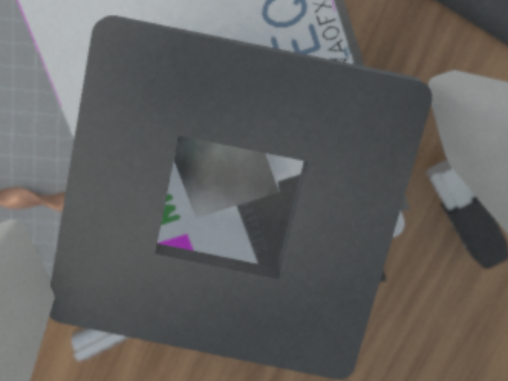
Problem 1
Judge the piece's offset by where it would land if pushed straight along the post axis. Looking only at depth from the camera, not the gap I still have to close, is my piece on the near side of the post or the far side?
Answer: It's on the near side.

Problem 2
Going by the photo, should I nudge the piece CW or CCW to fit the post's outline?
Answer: Nudge it 31° CCW.

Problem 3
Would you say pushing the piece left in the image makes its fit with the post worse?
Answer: No

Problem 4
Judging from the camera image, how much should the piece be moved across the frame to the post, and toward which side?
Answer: 2 mm toward the left

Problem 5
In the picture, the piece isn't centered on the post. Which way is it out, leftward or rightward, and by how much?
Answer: Rightward, 2 mm

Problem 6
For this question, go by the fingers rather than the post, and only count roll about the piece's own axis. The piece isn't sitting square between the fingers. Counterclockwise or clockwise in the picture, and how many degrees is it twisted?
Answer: Clockwise, 31°

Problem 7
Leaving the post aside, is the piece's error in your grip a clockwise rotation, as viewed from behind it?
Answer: Yes

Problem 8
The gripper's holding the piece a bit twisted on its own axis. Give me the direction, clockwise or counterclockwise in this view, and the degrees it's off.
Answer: Clockwise, 31°
